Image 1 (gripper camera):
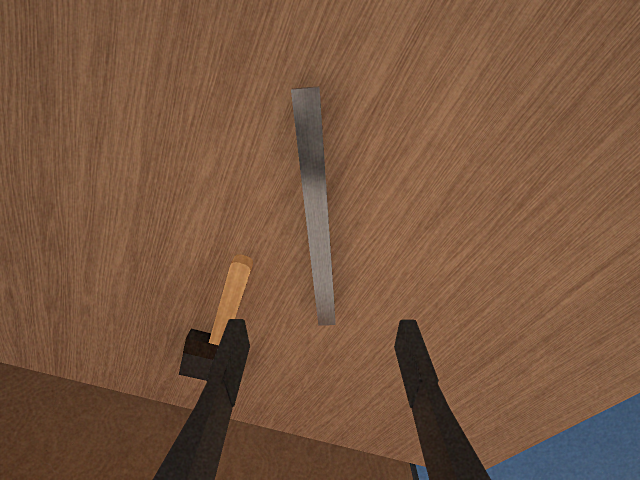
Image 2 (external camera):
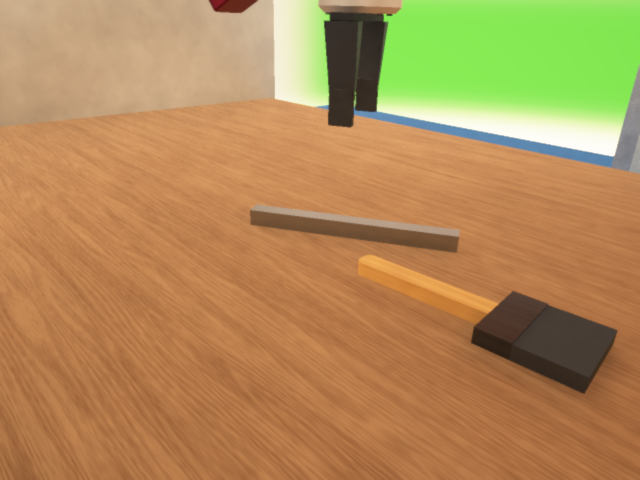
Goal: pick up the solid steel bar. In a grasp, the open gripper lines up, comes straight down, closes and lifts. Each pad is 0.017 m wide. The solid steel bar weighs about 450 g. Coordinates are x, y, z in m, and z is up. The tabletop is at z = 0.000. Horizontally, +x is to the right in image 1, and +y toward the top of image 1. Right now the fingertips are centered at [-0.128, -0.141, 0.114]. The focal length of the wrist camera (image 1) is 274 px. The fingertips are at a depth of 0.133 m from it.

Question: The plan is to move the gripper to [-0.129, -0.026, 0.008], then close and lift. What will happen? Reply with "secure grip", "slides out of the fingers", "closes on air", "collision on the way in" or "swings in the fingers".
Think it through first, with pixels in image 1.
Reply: Open fingertips: [261, 60] and [381, 59]
Their height above the table: 0.008 m
Way in: clear.
Between the pads: nothing. They close 0.005 m to the side of it.
Answer: closes on air
